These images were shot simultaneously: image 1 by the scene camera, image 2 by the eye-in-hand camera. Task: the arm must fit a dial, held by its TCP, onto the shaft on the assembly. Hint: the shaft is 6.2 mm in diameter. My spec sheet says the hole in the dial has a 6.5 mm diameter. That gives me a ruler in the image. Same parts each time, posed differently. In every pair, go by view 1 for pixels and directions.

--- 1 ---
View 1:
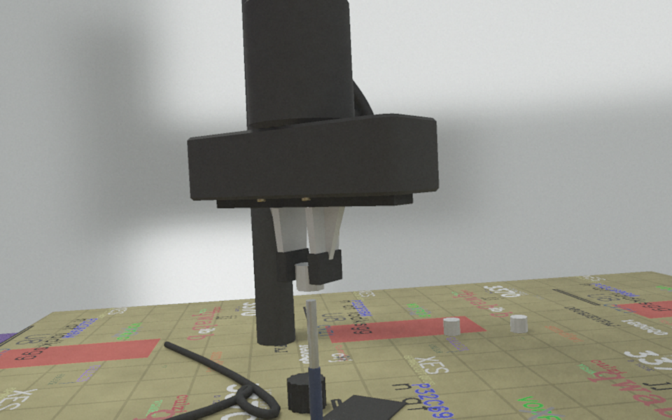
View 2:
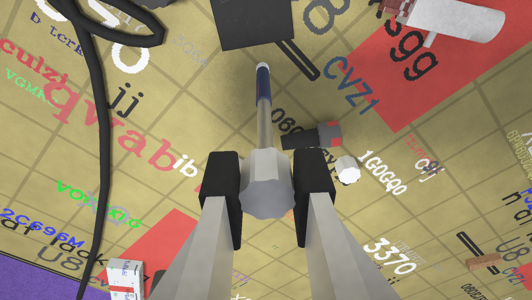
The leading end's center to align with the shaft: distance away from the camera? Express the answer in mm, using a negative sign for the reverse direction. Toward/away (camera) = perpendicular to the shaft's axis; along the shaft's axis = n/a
0.0
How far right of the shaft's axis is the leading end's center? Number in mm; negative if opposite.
0.0
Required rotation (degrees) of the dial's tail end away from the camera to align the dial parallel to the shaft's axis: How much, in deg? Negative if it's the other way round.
0
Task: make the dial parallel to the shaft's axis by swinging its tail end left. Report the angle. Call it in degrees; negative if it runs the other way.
0

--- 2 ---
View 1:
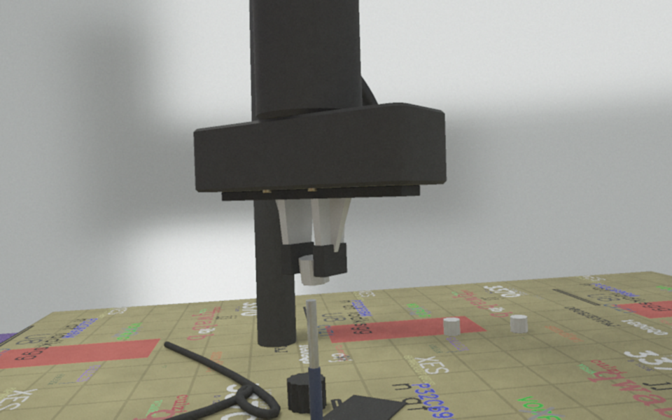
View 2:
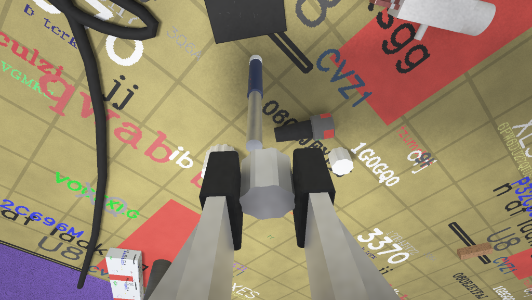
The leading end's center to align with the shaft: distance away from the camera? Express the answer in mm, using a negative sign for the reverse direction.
2.6
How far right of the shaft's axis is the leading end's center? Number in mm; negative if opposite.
3.3
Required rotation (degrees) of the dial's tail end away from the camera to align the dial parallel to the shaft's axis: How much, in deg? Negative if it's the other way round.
4
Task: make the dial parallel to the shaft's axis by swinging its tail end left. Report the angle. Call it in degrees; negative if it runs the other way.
-4

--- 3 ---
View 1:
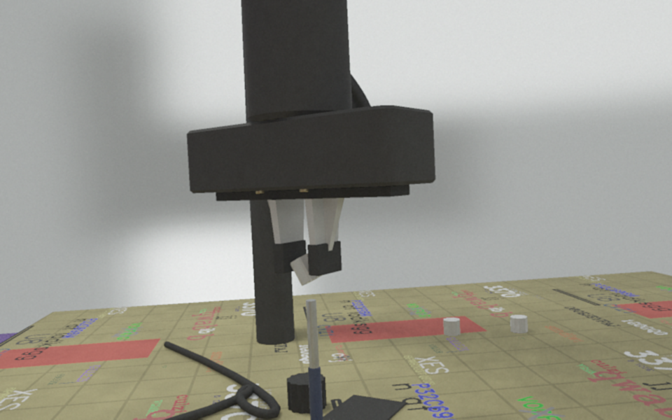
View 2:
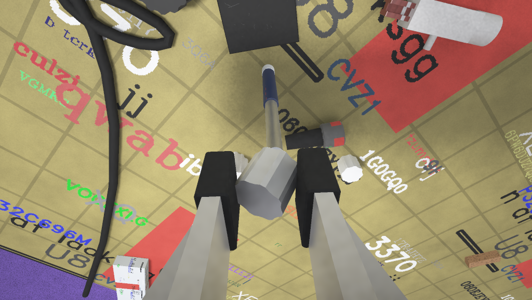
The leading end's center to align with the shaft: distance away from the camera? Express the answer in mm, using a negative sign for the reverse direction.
-2.7
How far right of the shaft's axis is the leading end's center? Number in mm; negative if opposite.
2.5
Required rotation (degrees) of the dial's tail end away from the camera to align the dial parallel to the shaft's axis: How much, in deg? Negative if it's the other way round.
-12
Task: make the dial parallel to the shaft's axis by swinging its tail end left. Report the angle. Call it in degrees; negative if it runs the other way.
-25

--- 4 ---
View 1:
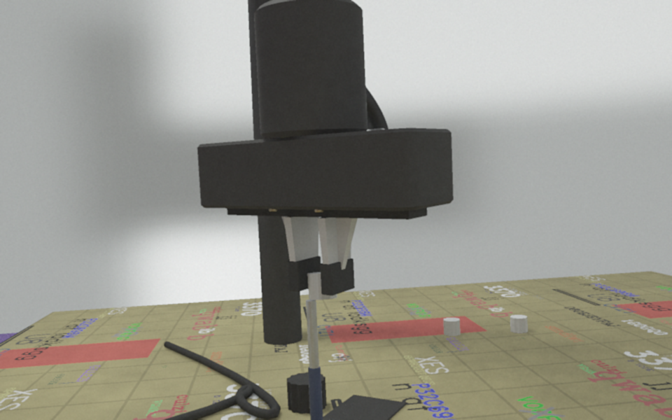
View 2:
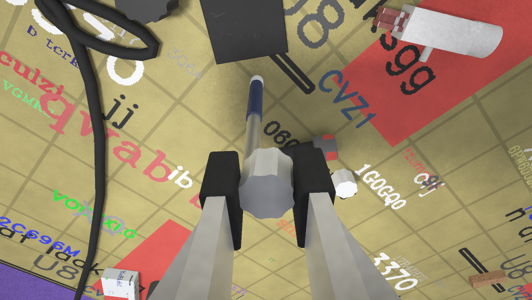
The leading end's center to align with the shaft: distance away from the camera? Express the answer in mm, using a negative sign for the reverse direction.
1.7
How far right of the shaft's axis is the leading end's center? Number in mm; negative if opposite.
7.3
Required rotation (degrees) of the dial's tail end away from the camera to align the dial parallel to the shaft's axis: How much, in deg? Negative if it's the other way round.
-6
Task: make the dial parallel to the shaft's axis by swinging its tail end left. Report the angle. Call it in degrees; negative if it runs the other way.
0
